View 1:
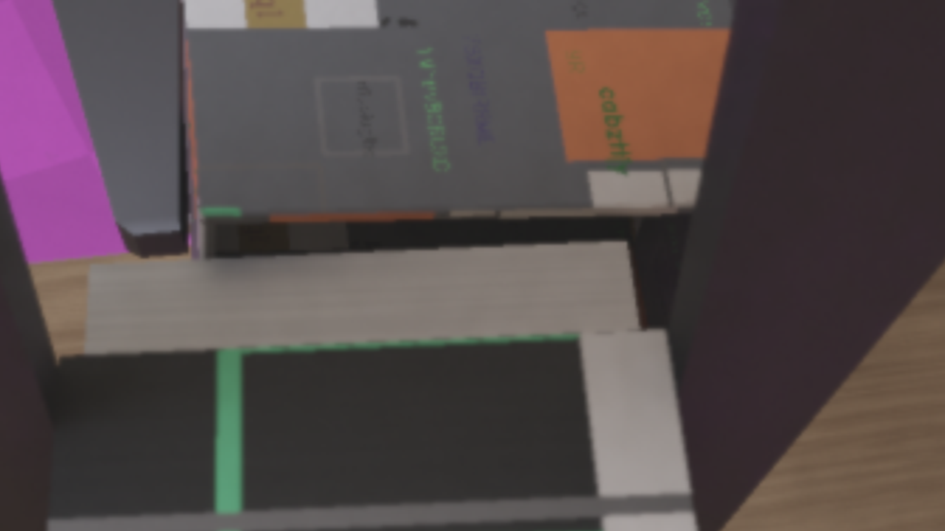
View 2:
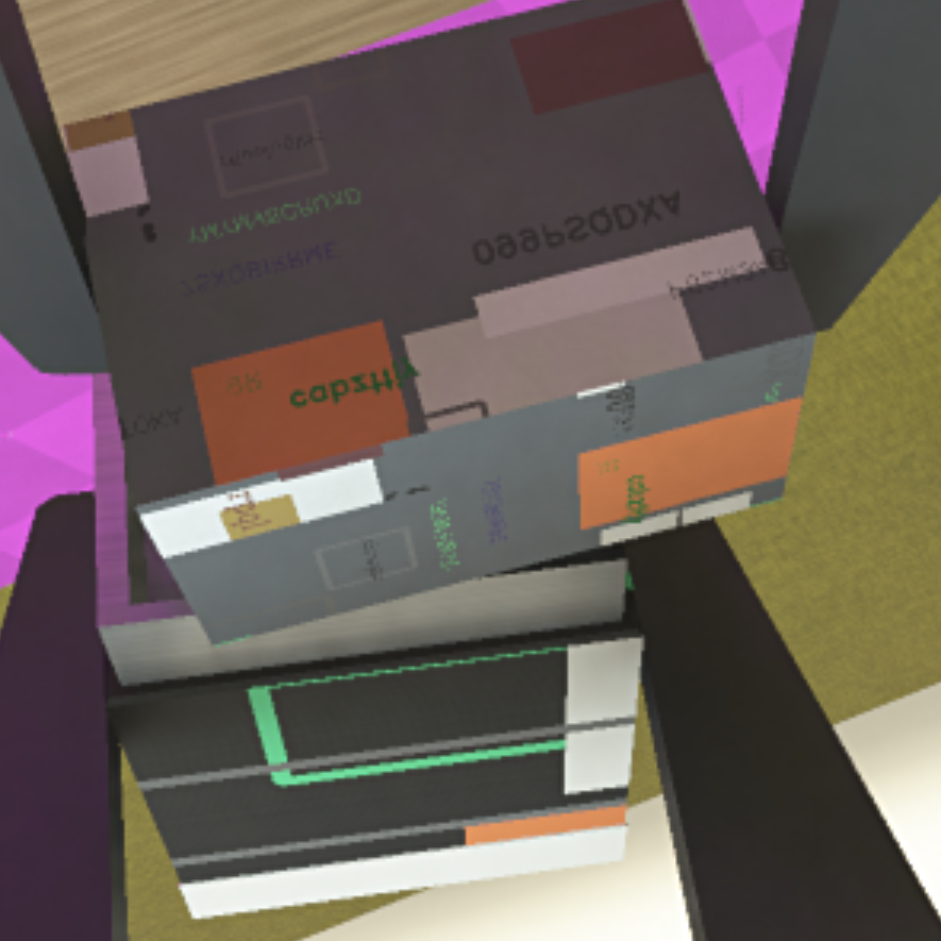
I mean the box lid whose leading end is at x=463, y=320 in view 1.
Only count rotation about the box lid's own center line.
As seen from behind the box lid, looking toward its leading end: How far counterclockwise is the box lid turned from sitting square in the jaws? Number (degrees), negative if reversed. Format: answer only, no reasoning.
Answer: 11
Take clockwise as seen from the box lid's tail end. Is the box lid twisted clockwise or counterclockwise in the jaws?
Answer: counterclockwise
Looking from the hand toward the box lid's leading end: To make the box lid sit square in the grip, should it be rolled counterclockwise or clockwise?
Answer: clockwise
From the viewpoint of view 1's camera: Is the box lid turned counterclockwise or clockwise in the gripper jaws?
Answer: clockwise
